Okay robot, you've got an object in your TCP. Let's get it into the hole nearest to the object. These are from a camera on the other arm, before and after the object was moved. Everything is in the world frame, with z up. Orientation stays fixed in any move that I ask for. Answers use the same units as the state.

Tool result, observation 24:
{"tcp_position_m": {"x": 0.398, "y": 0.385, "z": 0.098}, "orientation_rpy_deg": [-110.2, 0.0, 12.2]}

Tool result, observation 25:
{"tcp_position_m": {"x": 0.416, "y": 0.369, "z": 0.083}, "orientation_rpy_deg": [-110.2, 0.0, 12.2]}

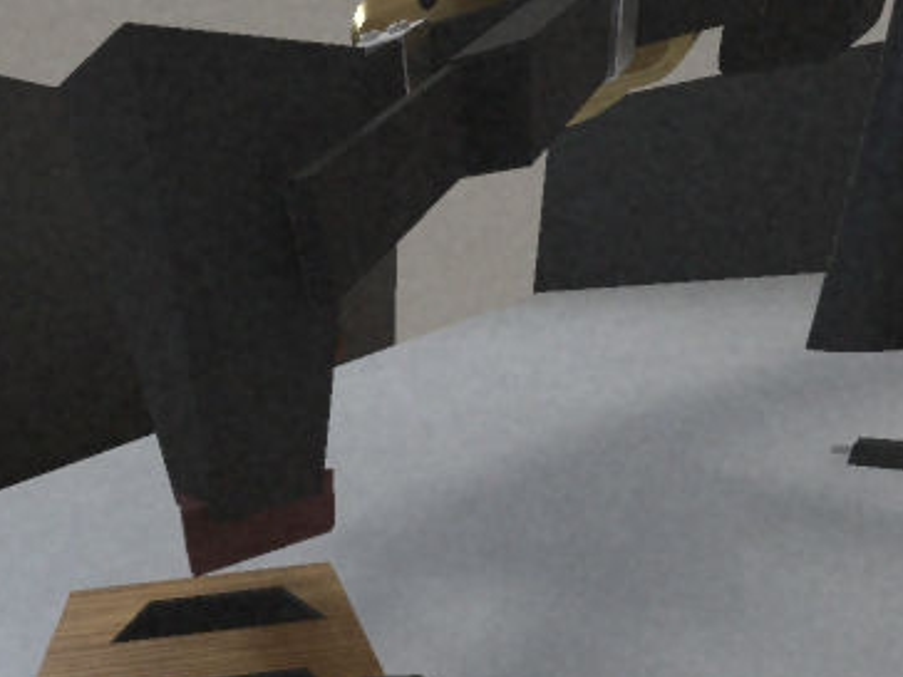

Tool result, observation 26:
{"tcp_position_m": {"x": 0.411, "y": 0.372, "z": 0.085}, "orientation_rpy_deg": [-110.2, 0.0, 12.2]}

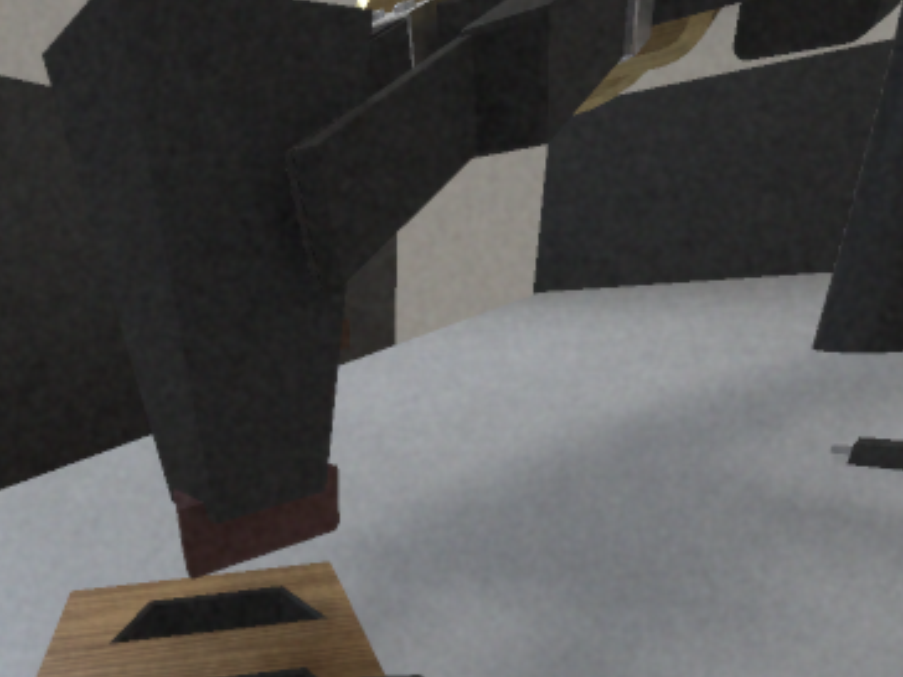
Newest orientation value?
[-110.2, 0.0, 12.2]
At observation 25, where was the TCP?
{"x": 0.416, "y": 0.369, "z": 0.083}
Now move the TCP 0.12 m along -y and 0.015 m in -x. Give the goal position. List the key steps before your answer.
Now at {"x": 0.411, "y": 0.372, "z": 0.085}
Move by {"x": -0.015, "y": -0.120, "z": 0.000}
x: 0.411 - 0.015 = 0.396
y: 0.372 - 0.120 = 0.252
z: 0.085 + 0.000 = 0.085
Final answer: {"x": 0.396, "y": 0.252, "z": 0.085}
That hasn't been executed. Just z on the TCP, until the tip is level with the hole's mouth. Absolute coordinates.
{"x": 0.411, "y": 0.372, "z": 0.073}
